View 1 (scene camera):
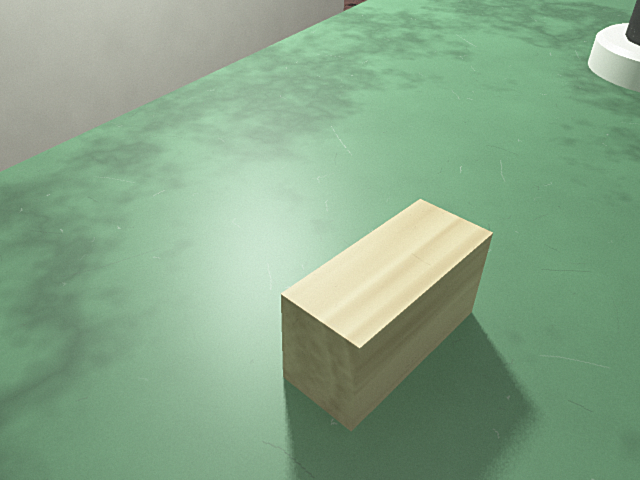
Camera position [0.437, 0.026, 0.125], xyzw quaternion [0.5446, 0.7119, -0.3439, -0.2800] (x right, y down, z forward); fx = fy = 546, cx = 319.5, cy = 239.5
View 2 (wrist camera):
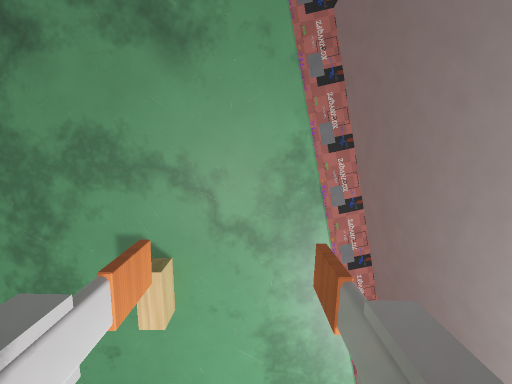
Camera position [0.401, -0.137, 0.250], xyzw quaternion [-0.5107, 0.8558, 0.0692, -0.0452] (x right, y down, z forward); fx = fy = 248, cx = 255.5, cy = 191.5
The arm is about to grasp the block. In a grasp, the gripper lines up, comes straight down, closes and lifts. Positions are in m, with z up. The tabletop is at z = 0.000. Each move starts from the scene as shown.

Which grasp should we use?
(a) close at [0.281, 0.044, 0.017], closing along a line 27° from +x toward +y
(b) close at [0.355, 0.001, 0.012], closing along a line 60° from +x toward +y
(b)
